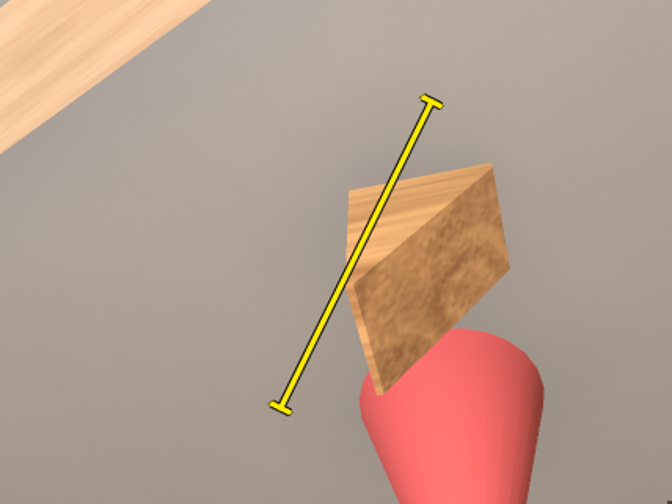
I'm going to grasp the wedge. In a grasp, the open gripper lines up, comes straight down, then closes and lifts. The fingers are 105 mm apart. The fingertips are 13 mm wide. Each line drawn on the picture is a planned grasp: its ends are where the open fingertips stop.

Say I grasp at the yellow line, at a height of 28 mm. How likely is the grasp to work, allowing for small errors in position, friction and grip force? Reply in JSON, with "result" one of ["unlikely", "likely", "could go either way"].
{"result": "unlikely"}
